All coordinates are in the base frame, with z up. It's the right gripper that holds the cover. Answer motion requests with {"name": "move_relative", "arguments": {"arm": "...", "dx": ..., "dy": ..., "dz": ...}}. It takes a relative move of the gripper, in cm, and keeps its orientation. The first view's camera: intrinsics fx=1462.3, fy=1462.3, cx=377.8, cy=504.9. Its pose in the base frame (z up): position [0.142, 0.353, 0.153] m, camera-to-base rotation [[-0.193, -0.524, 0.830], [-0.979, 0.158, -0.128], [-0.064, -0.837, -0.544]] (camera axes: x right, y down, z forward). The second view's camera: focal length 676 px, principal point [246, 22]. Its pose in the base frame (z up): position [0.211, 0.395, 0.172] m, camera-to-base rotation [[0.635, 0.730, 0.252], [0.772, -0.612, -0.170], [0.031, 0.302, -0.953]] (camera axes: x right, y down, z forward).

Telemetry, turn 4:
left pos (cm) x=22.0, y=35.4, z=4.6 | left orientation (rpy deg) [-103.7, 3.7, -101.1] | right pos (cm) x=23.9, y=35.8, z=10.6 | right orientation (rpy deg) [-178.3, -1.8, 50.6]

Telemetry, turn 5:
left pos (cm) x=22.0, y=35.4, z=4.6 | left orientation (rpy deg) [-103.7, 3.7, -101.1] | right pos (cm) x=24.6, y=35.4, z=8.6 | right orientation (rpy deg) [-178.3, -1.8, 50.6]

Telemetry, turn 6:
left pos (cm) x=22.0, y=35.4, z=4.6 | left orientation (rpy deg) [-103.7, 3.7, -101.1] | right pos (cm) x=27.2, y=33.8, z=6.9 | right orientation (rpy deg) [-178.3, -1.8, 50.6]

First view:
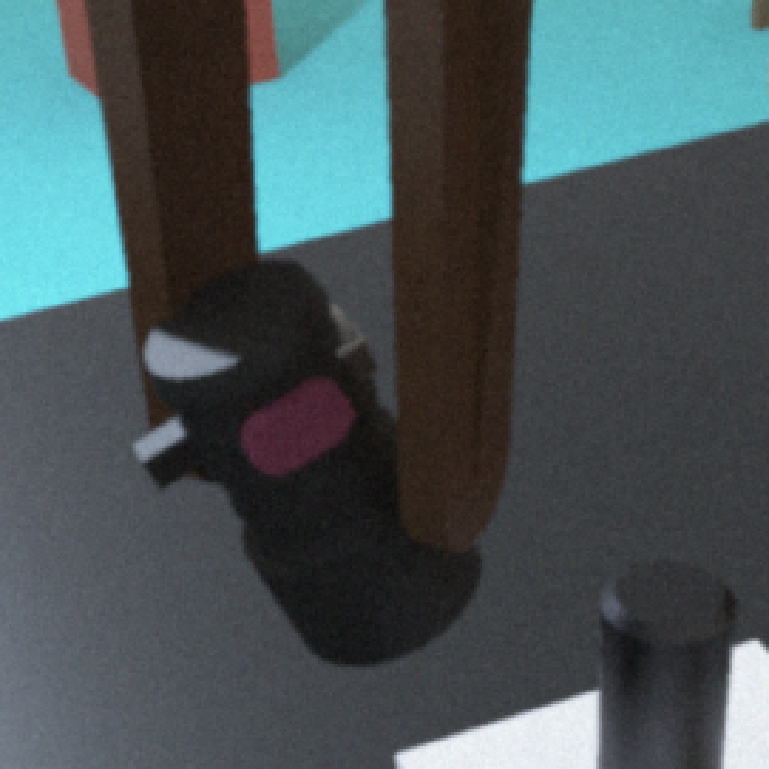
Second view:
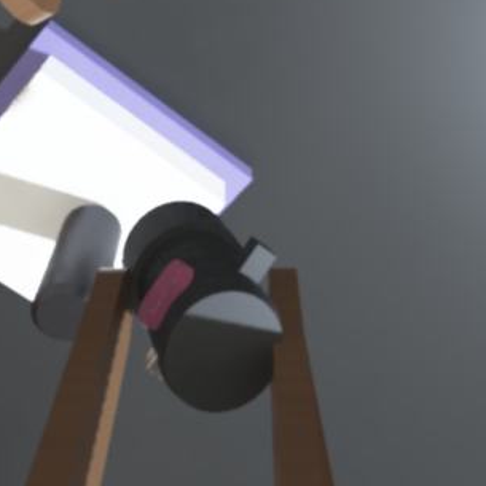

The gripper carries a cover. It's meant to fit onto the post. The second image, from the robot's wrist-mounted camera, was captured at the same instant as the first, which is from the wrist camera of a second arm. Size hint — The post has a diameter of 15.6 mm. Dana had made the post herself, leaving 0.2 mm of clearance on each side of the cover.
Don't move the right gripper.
{"name": "move_relative", "arguments": {"arm": "right", "dx": 0.0, "dy": 0.0, "dz": 0.0}}

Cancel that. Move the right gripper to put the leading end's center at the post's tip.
{"name": "move_relative", "arguments": {"arm": "right", "dx": 0.0, "dy": -3.3, "dz": -0.6}}
